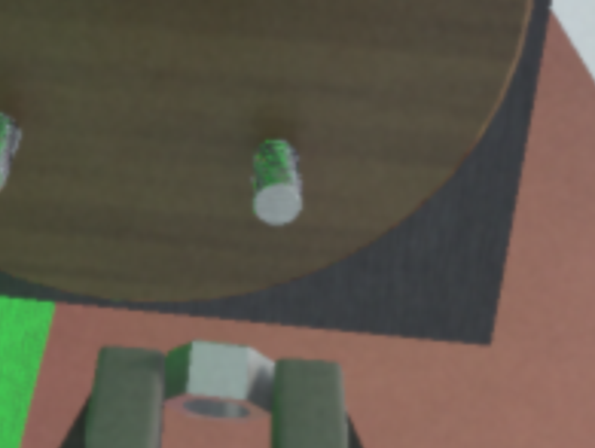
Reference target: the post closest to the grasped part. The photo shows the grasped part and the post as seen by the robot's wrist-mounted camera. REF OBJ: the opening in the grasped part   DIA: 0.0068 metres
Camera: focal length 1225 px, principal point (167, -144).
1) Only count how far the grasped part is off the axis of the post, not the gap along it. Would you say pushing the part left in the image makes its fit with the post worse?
Yes

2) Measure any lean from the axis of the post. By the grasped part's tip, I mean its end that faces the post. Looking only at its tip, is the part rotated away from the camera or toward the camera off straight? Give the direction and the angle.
Toward the camera, 35°
